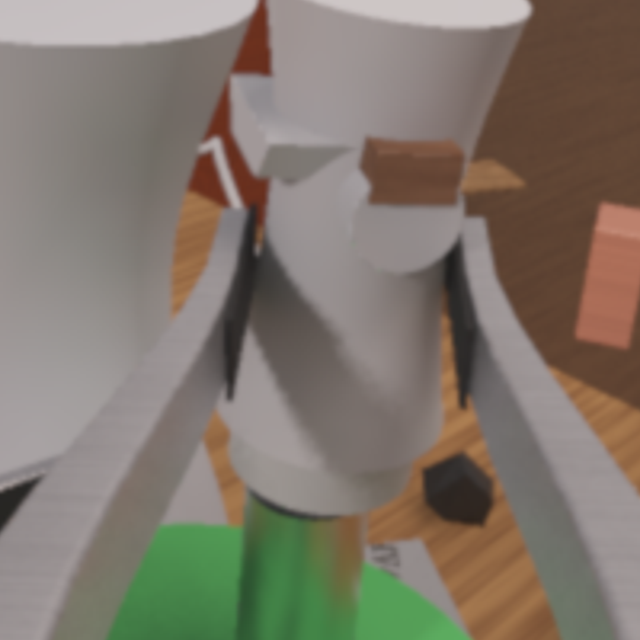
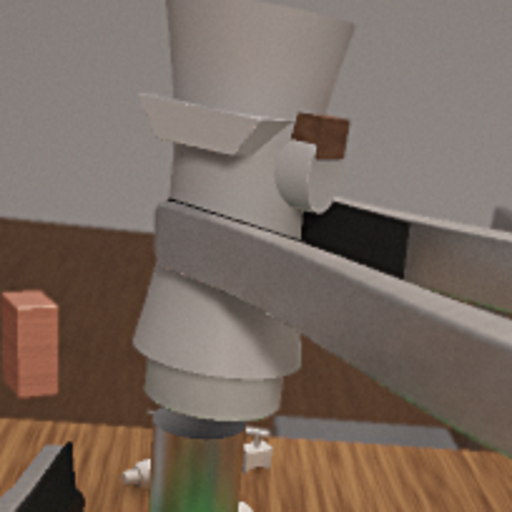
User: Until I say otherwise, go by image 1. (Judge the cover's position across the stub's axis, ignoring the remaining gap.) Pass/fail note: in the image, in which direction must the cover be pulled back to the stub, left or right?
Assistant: Left

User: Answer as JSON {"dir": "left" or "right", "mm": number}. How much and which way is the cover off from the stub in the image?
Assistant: {"dir": "right", "mm": 1.2}

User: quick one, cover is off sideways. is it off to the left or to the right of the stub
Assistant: to the right

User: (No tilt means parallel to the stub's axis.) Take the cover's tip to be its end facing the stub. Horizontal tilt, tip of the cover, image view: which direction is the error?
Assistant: Left

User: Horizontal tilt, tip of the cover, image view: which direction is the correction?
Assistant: Right

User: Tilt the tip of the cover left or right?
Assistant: Right

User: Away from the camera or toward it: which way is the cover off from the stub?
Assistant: toward

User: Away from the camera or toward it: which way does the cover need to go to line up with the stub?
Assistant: away
